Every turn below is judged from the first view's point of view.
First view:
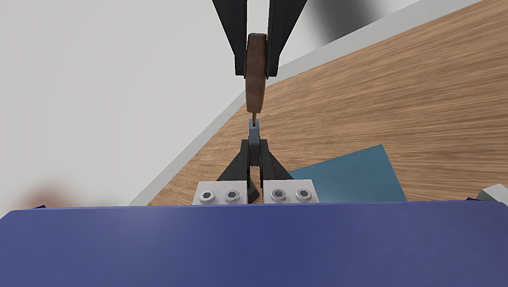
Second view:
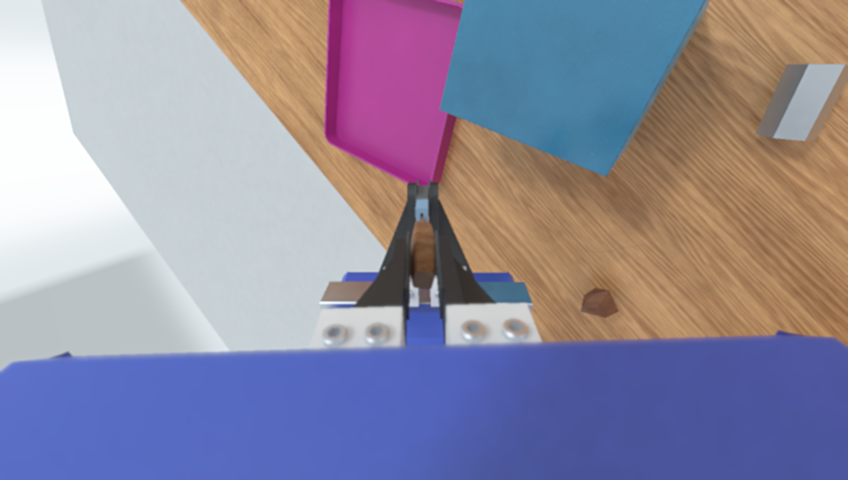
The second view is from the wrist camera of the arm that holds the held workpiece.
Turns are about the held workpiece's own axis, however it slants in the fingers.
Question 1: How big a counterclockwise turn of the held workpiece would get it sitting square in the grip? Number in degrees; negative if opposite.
13
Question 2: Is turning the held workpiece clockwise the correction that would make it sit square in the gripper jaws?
no
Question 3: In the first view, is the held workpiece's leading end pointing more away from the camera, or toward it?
away
